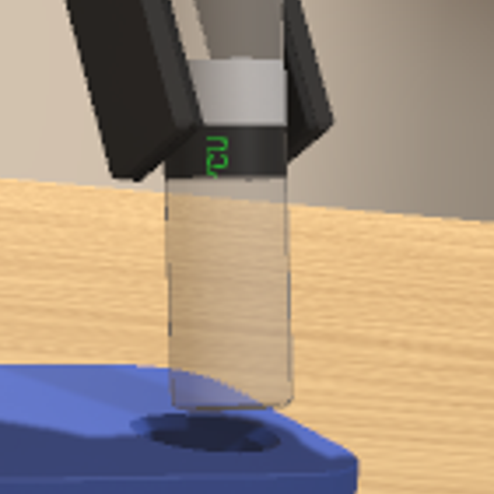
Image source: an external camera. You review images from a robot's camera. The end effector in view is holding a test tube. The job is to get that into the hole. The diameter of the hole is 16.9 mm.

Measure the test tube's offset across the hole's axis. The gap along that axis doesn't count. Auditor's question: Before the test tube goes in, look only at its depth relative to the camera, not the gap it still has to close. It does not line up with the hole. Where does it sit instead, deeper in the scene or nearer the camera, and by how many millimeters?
Deeper in the scene, 5.8 mm
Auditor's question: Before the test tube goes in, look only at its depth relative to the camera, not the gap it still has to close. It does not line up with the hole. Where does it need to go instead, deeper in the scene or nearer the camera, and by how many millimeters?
Nearer the camera, 5.8 mm
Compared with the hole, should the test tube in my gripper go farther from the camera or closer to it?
It should go closer to the camera.
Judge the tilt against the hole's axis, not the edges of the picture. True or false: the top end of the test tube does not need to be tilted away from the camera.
True
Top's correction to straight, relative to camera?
10° toward the camera.
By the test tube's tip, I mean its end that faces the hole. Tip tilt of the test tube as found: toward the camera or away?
As found, the tip is tilted 10° toward the camera.
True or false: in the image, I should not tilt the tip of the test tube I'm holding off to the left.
False
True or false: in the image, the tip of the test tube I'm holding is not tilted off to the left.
True
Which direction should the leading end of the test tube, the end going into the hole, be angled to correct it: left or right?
left
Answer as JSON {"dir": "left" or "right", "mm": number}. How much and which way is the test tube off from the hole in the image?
{"dir": "right", "mm": 3.2}
